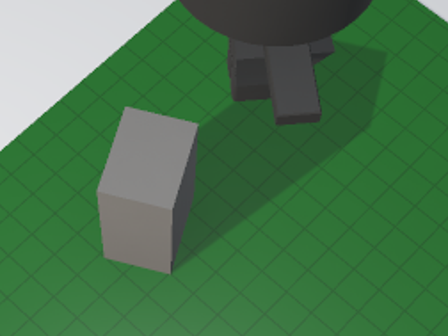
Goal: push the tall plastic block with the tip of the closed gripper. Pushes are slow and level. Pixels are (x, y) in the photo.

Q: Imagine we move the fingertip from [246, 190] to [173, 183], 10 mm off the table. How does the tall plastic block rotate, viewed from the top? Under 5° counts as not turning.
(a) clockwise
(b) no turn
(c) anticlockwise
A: c
